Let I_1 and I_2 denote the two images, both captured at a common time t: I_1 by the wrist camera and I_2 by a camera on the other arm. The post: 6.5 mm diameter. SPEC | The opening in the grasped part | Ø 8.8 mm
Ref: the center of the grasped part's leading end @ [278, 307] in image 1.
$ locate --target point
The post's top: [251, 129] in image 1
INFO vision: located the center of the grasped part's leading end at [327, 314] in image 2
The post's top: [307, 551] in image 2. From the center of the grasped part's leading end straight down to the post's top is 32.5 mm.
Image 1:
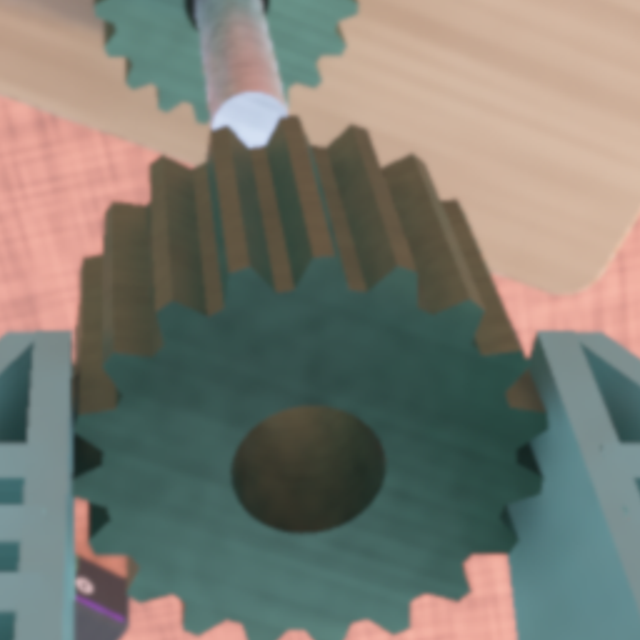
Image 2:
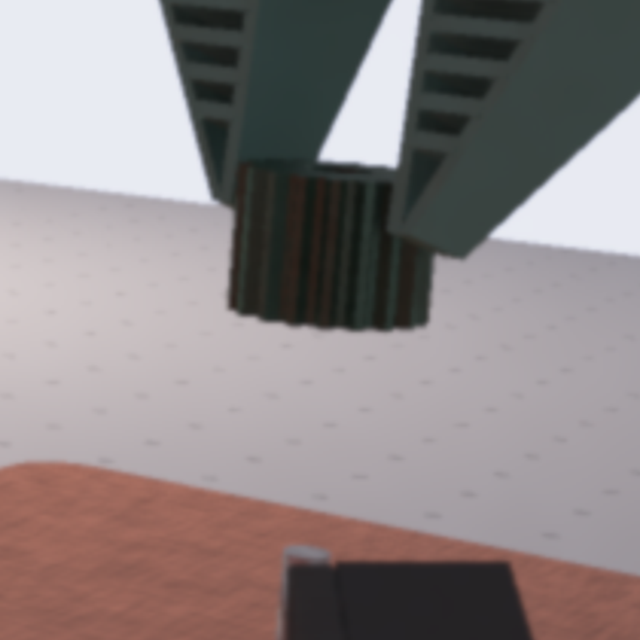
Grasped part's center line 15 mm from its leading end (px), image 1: [300, 430]
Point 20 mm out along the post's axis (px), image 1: [271, 235]
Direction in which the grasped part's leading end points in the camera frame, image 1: [0.00, -0.55, 0.83]
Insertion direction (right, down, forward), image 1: [0.00, -0.55, 0.83]
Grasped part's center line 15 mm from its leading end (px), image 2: [336, 202]
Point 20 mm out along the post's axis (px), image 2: [319, 406]
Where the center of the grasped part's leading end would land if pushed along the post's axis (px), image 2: [307, 553]
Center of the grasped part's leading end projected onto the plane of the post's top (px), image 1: [244, 120]
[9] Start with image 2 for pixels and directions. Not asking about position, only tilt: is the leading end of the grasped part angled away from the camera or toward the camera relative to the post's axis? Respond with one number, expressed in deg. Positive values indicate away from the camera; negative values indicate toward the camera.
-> 0.0
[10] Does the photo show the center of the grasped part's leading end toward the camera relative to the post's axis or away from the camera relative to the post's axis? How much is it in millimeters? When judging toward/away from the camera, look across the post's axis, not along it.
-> Toward, 1.0 mm
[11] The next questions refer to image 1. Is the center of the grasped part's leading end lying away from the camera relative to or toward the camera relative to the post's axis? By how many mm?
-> Toward, 0.9 mm
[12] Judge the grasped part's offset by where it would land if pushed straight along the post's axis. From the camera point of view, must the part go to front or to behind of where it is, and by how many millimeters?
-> To behind, 0.9 mm
